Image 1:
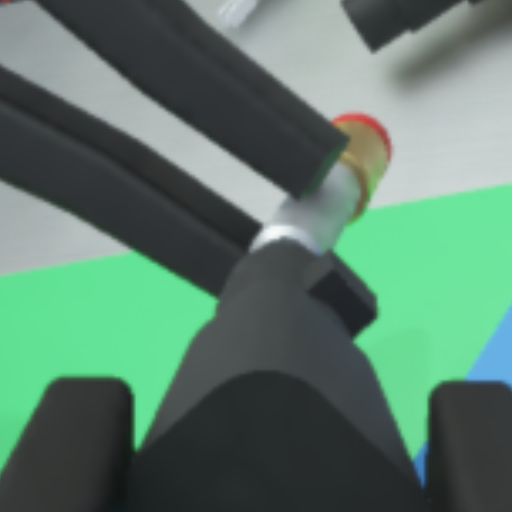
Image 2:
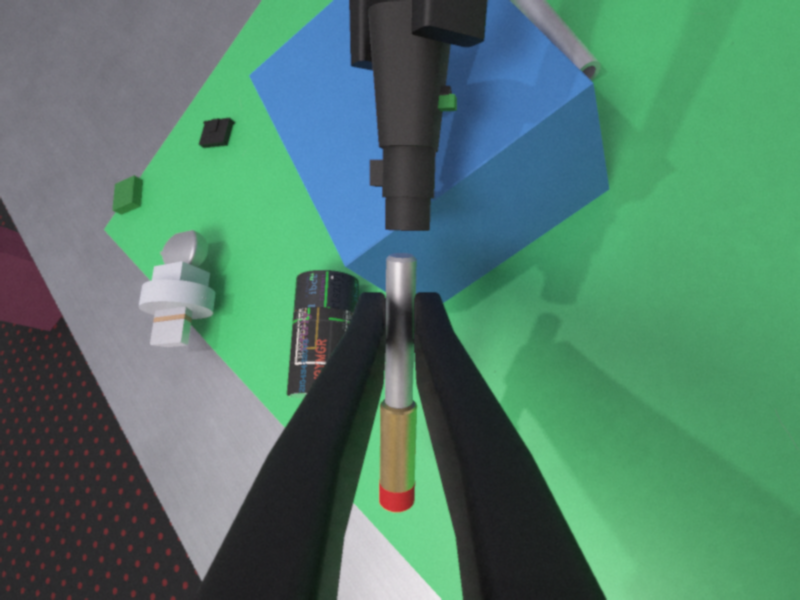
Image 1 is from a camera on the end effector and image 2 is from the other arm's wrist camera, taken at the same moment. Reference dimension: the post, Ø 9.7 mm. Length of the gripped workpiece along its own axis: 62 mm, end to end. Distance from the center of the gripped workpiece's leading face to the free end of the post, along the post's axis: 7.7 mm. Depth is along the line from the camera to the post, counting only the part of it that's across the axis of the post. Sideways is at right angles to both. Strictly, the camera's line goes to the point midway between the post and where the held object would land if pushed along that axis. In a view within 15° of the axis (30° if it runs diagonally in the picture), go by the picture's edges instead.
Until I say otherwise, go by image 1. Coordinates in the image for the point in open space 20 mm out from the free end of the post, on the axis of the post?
(260, 302)
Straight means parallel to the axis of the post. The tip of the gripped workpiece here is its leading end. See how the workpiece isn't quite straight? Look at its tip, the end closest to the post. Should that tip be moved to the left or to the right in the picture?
Right
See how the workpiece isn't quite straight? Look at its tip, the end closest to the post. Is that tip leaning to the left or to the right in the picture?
Left
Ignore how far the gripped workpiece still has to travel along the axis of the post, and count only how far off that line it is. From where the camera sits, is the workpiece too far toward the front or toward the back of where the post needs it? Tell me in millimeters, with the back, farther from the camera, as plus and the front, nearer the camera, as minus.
+1.7 mm
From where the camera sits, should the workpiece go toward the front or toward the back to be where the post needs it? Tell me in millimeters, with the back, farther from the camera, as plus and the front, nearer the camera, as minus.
-1.7 mm
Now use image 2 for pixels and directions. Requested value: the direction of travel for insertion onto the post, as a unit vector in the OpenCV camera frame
[-0.02, 0.95, 0.31]
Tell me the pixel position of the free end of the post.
(401, 255)
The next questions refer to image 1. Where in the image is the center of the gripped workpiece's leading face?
(281, 297)
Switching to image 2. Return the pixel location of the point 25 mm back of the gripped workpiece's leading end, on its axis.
(409, 148)
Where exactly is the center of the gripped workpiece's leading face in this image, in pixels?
(407, 230)
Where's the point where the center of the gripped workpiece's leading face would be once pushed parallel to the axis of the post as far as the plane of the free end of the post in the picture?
(406, 254)
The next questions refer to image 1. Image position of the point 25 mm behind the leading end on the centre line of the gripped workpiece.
(281, 370)
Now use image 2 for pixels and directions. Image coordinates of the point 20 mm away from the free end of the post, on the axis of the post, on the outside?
(403, 191)
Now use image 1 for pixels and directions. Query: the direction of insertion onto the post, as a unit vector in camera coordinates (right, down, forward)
[0.11, -0.29, 0.95]
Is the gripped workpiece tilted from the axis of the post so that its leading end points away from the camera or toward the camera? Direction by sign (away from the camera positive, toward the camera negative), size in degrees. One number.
-1
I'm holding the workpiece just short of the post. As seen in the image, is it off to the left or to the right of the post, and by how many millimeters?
To the right, 1.9 mm
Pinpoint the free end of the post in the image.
(284, 264)
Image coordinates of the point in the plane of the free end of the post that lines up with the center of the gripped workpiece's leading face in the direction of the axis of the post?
(290, 283)
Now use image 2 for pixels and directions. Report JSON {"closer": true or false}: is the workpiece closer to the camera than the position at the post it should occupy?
{"closer": false}
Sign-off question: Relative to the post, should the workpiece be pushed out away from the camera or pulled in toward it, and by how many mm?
In toward the camera, 2.0 mm
